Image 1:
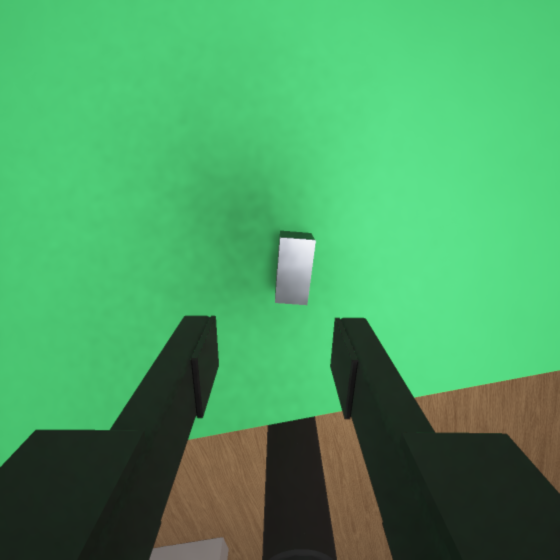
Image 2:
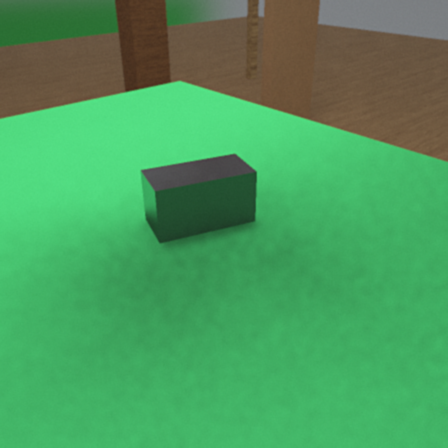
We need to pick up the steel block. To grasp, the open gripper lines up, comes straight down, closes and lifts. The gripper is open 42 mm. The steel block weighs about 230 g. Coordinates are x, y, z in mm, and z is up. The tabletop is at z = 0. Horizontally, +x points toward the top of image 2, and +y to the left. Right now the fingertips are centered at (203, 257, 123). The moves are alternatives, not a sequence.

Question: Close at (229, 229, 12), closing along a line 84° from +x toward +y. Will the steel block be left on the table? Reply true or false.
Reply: true

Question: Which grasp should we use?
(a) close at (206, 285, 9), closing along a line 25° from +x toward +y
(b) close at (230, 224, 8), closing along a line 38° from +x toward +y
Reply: (a)

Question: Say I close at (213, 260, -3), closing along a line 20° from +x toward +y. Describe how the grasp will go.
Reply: A finger hits the table on the way in.
